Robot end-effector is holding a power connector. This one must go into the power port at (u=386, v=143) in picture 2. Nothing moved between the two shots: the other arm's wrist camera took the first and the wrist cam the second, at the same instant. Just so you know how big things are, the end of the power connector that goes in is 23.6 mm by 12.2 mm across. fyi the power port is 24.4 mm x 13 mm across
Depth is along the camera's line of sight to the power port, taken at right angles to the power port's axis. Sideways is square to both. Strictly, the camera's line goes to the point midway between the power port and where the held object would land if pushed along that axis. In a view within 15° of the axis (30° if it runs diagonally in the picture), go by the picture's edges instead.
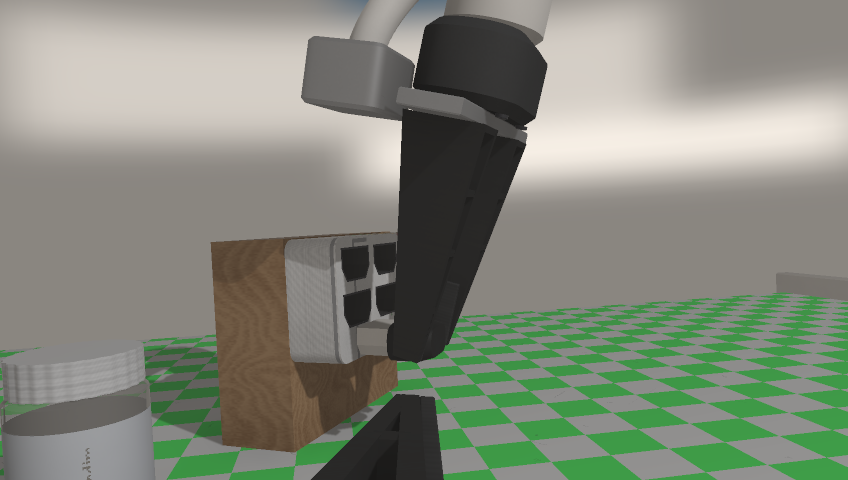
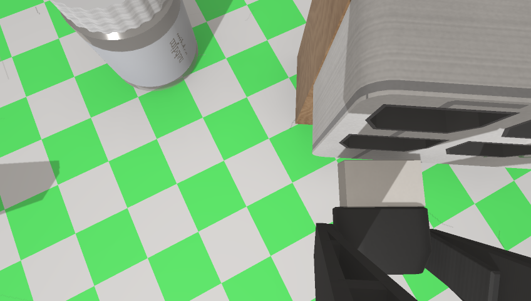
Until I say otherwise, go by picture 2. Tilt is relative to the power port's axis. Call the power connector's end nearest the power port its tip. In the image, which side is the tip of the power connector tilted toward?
Left
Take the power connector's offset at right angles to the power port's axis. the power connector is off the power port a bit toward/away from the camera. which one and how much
away, 12.7 mm
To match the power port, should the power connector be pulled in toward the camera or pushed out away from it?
Pulled in
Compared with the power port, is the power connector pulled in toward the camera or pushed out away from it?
Pushed out
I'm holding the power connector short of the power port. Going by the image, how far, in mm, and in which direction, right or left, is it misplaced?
3.6 mm, left
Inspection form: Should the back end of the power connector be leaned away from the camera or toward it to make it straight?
The back end should be leaned 3° toward the camera.
